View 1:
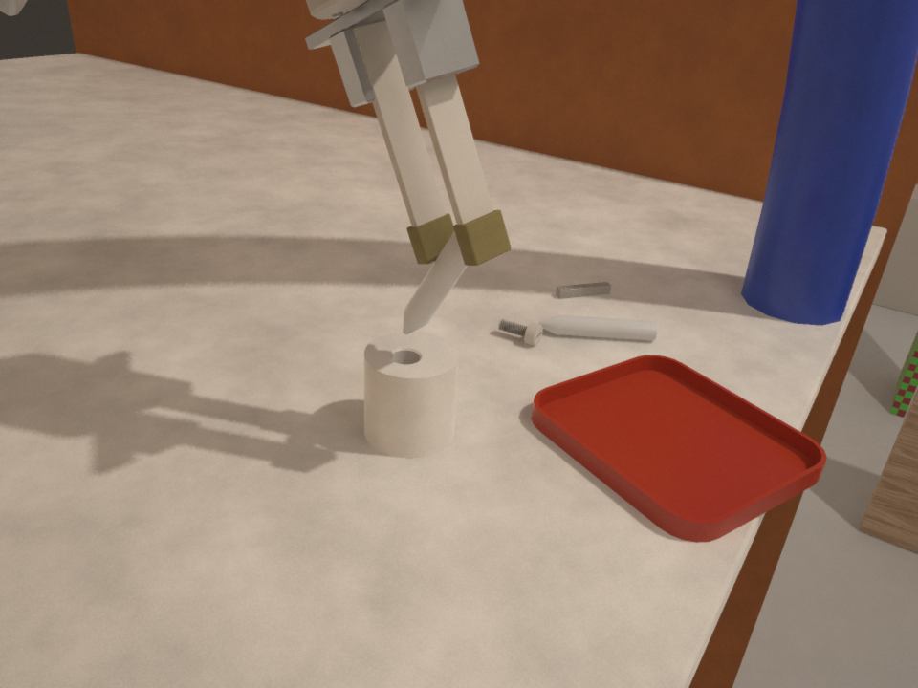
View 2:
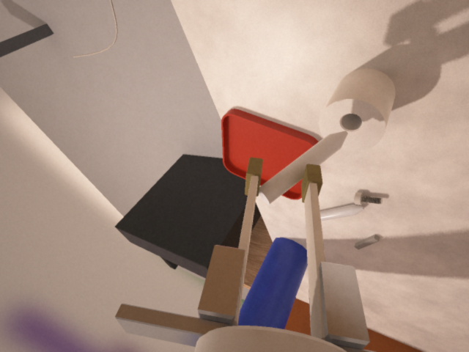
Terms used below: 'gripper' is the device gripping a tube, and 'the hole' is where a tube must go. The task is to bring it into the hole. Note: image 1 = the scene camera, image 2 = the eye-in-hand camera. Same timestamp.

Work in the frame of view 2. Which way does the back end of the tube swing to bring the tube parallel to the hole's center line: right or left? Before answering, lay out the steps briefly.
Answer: Tip at (346, 132)
50 mm back along its center line: (296, 170)
If it were straight, that would be at (326, 177)
The difference has a component of 31.2 px left
At about 1.5 px/mm, that's 31.2 / 1.5 = 20.8 mm
Its back end leans asin(20.8 / 50) = 25° that way, so its tip points right
=> Right

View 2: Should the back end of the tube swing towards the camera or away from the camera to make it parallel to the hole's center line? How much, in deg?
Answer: Towards, 14°
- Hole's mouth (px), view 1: (405, 356)
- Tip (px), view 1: (405, 332)
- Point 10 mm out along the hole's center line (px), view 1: (406, 339)
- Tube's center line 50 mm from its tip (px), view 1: (451, 262)
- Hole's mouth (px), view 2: (351, 122)
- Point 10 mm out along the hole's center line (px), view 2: (347, 130)
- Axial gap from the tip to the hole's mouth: 14.5 mm
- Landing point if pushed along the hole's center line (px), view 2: (350, 121)
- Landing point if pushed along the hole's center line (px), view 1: (405, 356)
